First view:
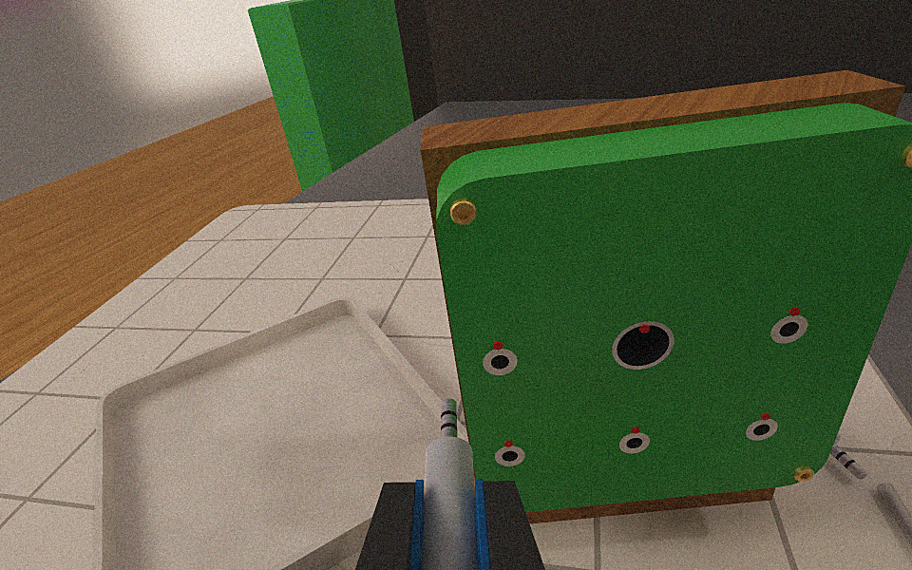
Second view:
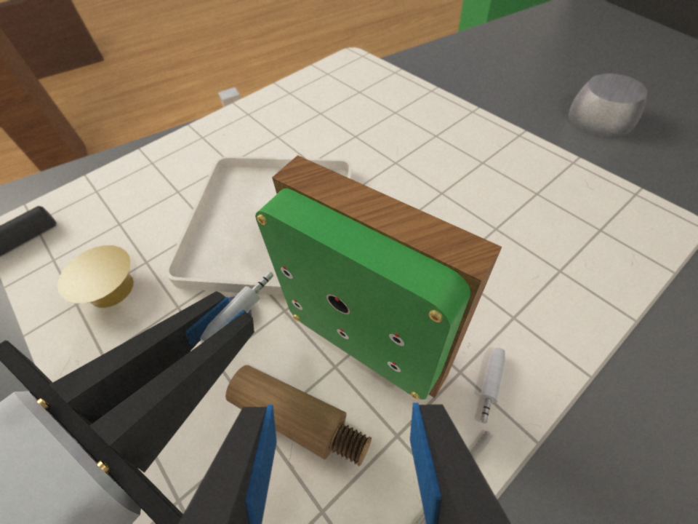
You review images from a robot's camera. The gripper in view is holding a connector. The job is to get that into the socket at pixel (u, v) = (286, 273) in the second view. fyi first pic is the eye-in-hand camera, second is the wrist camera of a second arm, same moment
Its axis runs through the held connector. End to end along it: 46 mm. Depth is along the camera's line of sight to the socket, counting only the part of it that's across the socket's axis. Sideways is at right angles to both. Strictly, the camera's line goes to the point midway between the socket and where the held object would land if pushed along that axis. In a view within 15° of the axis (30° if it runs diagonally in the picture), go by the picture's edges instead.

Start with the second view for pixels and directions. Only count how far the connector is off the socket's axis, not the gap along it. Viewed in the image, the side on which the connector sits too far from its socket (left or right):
Left
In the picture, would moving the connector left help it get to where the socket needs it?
No
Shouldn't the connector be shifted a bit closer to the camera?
Yes
